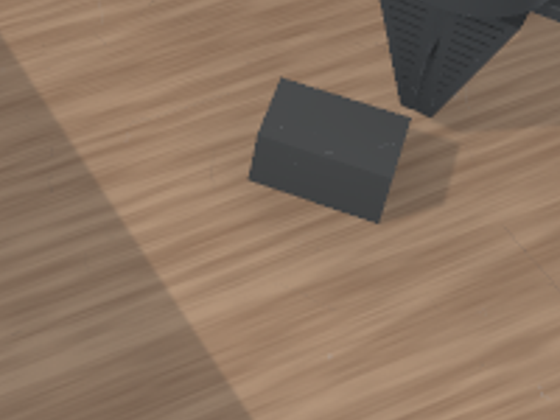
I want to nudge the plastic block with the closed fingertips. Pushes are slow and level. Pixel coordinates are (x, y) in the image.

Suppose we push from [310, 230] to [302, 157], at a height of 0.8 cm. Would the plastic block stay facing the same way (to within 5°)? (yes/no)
no
